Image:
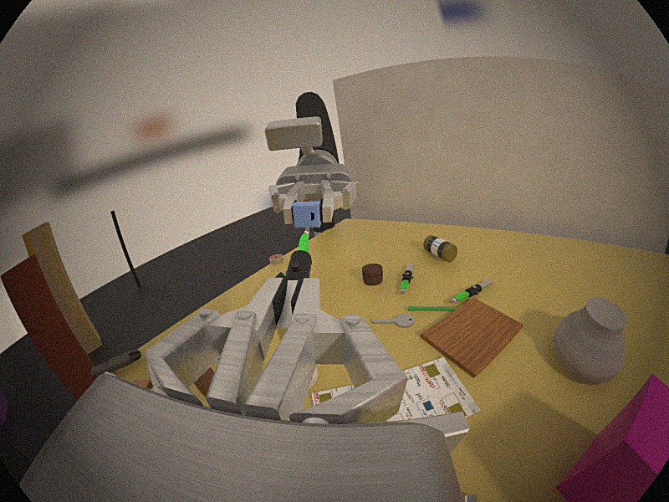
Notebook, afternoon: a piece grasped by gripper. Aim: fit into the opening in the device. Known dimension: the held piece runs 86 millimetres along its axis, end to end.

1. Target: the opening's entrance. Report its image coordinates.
(312,216)
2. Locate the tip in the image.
(308,229)
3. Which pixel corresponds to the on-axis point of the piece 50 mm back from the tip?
(297,277)
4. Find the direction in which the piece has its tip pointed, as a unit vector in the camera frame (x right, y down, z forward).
[0.01, -0.54, 0.84]
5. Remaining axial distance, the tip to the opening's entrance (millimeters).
Hard to tell from nearly end-on: probably 27 to 47 mm. A side view would settle it.
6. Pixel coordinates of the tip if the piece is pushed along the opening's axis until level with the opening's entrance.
(313,218)
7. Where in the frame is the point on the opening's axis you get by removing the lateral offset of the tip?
(306,227)
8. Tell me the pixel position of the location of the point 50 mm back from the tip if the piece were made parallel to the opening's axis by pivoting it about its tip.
(294,257)
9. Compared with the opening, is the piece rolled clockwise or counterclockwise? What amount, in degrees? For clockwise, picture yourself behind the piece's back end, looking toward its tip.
Can't tell exactly from this view: probably between 12° clockwise and 19° counterclockwise. A closer look or another angle would help.
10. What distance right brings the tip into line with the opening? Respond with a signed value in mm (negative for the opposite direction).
-1.0
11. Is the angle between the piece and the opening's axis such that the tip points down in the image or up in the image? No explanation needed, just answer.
up
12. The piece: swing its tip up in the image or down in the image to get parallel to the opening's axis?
down
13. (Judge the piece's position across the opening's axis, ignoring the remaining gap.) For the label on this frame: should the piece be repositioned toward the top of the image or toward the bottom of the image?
Top
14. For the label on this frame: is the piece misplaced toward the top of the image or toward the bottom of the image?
Bottom
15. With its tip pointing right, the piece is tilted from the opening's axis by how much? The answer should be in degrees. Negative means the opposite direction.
-1
